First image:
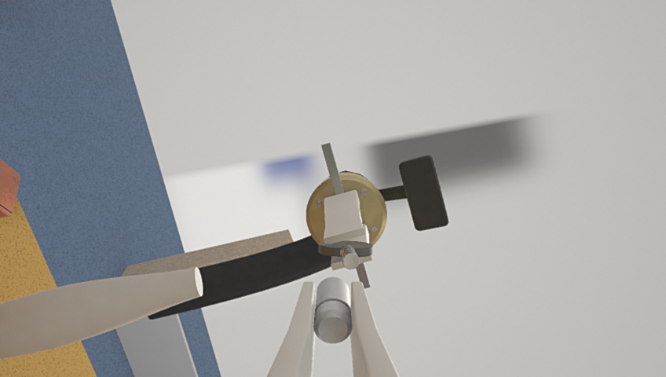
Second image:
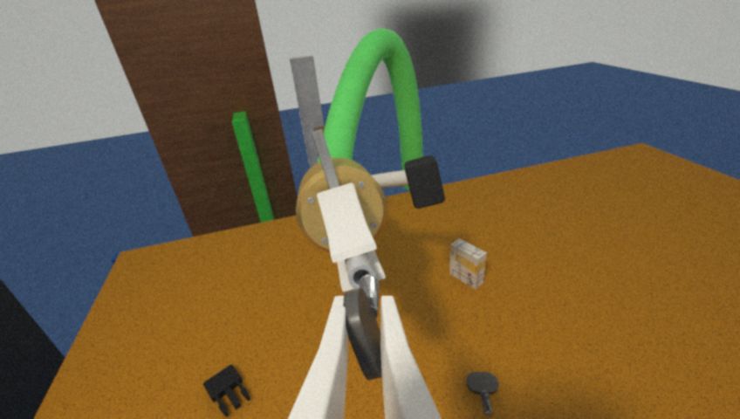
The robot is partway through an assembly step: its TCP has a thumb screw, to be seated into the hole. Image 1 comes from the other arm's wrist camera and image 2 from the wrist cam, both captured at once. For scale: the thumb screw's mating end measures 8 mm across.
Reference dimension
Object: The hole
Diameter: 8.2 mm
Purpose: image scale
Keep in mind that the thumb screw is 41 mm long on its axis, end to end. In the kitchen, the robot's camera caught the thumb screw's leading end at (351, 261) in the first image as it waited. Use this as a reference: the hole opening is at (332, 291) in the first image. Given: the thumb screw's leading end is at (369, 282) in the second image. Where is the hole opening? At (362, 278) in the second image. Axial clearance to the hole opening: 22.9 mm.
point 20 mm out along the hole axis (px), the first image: (332, 268)
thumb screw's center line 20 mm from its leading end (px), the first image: (347, 252)
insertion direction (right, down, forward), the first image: [0.00, 0.23, -0.97]
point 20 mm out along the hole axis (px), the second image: (368, 298)
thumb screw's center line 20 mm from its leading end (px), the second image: (367, 313)
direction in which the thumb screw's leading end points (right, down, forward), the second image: [0.03, -0.36, 0.93]
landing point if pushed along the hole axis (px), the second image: (361, 260)
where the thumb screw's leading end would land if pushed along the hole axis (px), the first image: (354, 286)
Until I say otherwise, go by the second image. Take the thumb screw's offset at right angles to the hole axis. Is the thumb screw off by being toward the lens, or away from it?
Toward the lens, 9 mm.
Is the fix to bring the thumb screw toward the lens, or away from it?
Away from the lens, 9 mm.
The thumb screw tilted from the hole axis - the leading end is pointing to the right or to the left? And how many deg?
11.5 deg right
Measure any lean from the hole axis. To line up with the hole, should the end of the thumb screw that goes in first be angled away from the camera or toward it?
away
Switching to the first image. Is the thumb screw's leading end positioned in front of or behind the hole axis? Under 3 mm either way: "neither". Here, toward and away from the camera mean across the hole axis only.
neither
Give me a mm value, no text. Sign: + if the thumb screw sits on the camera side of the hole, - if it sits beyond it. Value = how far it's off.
2
